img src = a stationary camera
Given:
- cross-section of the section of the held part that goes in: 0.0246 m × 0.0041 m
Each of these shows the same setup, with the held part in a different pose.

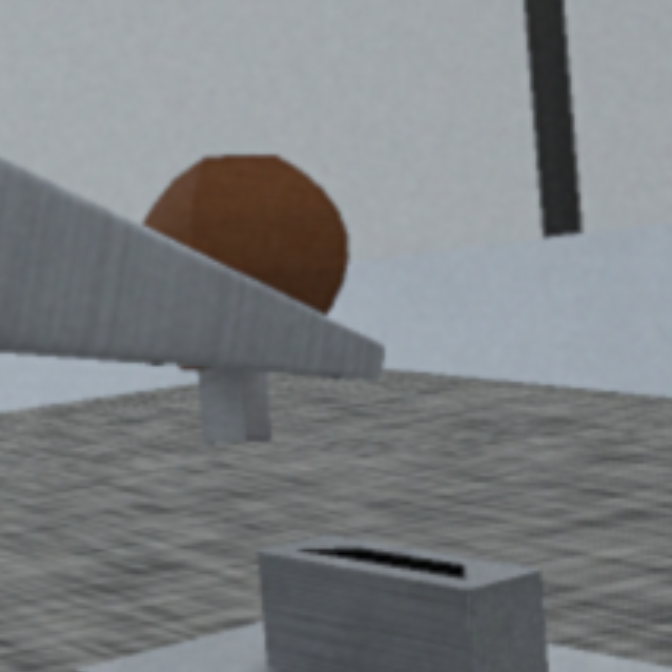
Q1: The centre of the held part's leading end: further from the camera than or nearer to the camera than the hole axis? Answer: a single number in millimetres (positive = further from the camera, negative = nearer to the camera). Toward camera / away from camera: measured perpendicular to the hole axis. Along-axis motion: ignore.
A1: 0.1
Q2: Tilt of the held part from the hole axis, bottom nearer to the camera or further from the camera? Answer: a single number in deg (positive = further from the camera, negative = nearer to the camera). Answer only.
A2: -9
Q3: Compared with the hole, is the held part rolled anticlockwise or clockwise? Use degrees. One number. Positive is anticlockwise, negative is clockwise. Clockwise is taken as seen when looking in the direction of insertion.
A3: -28

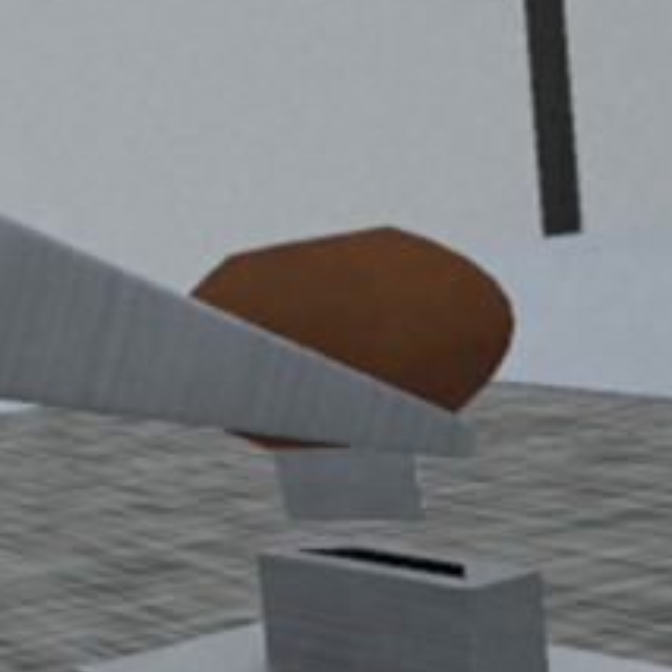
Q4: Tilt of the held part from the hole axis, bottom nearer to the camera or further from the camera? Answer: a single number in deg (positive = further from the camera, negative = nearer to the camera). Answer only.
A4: -2
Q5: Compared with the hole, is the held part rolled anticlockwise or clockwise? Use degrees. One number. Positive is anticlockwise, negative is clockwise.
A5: -1

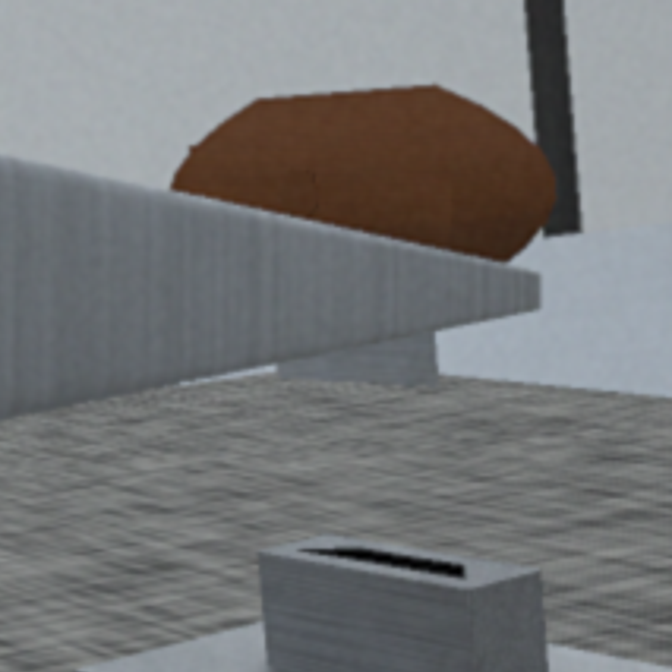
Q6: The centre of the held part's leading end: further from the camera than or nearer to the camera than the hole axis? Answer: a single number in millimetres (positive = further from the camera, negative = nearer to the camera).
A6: -6.7
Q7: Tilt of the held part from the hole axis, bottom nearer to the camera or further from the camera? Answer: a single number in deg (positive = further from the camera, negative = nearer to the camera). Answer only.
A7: 0
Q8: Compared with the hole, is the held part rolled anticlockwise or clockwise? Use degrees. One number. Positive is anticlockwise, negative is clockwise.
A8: 5

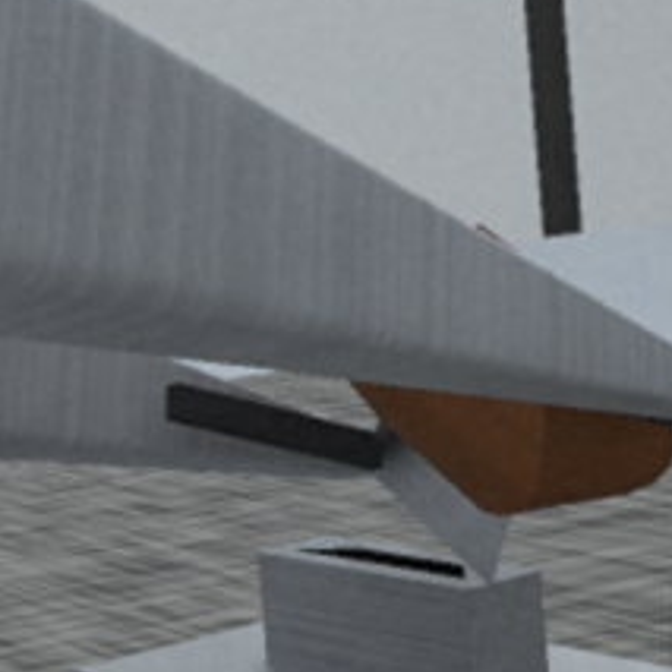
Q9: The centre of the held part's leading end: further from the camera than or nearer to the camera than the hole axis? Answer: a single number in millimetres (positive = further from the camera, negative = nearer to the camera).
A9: -6.4
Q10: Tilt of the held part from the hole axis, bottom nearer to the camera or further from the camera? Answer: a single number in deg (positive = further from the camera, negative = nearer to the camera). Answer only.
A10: 22
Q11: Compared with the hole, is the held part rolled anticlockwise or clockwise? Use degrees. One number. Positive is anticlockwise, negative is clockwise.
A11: -9

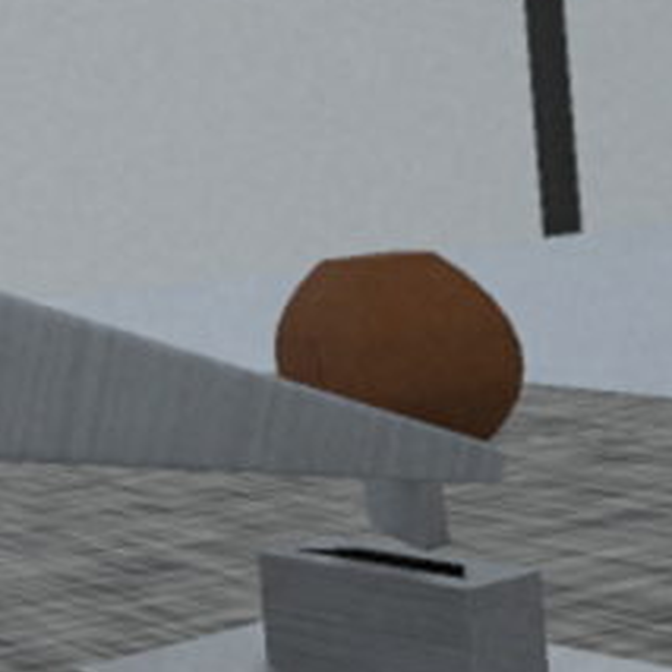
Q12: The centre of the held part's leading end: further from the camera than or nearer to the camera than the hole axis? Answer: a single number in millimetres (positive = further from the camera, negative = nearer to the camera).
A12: -0.7
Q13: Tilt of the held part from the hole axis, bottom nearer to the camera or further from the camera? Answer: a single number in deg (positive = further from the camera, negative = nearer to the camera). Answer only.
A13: -2
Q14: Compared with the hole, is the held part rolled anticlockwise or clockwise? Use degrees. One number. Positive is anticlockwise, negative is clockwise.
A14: -29

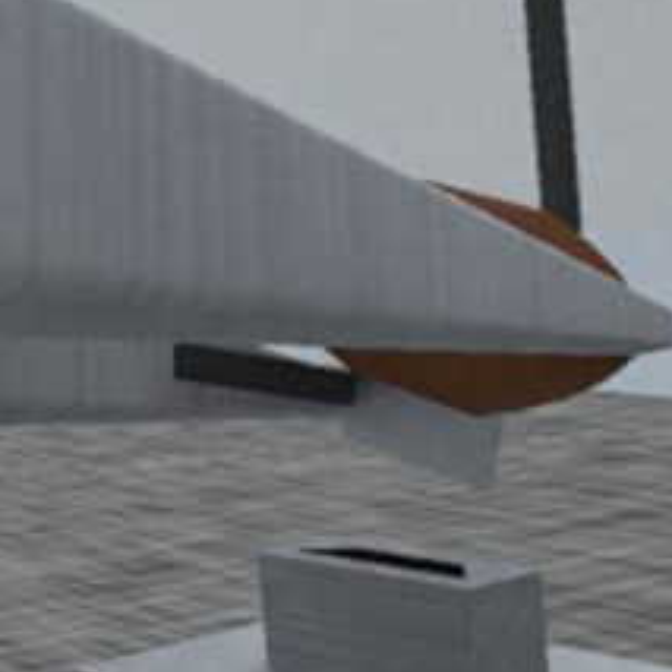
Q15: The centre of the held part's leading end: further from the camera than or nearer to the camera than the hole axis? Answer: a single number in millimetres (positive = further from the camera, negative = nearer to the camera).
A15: 11.2
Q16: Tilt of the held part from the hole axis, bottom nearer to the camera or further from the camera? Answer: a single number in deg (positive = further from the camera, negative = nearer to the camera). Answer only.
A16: 7
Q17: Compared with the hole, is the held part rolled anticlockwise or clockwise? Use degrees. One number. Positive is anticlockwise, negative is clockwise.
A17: 4

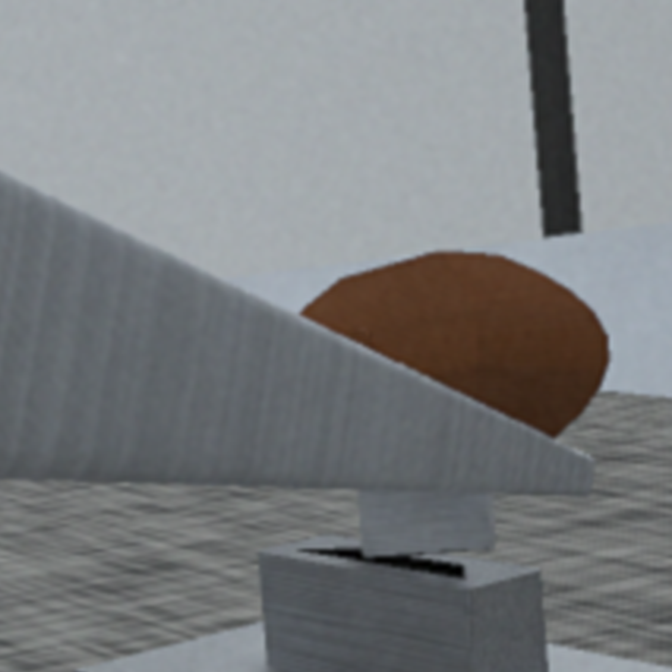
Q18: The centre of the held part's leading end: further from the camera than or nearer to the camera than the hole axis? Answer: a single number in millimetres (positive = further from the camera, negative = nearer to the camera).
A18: -6.3
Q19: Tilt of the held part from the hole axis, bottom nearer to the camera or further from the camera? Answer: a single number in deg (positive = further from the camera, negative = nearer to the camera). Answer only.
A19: -14
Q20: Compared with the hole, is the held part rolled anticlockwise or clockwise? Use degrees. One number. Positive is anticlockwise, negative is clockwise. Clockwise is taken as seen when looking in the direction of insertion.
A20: -9

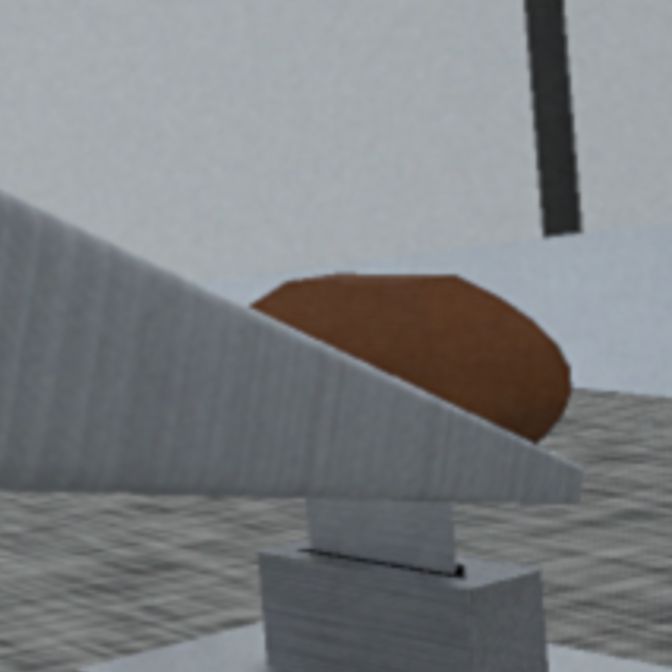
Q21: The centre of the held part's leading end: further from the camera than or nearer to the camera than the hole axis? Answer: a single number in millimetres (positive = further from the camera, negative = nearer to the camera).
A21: 0.0
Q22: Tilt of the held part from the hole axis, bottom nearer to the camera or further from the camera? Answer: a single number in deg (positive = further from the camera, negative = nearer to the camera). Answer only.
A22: 0
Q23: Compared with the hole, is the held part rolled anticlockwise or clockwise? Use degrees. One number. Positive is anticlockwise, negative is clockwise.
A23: 0
